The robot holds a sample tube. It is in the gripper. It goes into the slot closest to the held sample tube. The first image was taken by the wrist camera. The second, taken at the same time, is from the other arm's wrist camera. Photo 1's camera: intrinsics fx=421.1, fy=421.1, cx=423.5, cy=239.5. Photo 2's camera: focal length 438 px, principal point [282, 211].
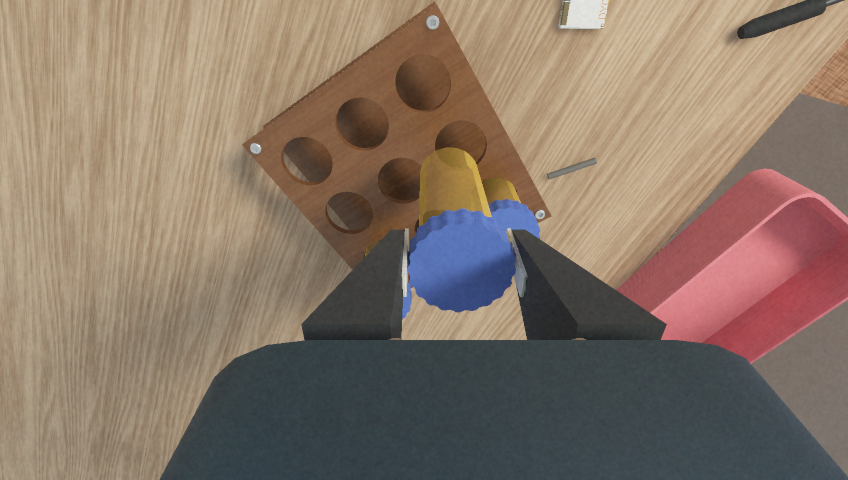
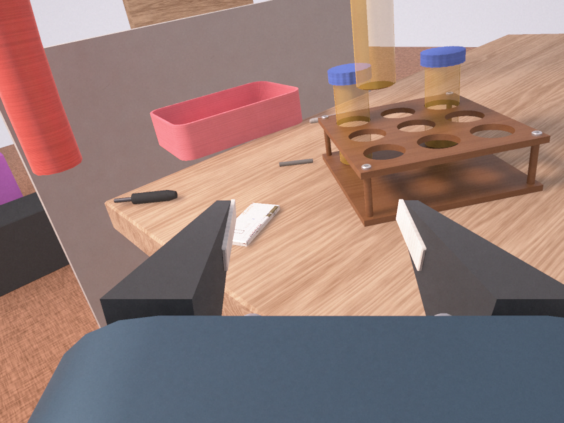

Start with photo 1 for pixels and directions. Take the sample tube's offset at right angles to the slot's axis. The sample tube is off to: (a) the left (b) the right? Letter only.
a
